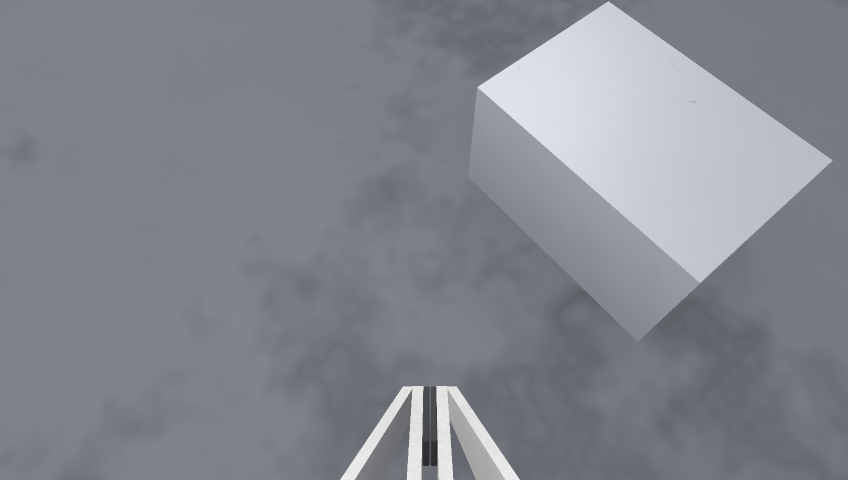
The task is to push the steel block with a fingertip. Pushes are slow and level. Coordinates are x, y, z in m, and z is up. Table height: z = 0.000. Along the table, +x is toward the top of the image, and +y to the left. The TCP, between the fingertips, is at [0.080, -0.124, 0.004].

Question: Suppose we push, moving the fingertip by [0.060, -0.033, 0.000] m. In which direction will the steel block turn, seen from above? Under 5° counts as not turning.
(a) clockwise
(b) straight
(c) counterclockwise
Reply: a
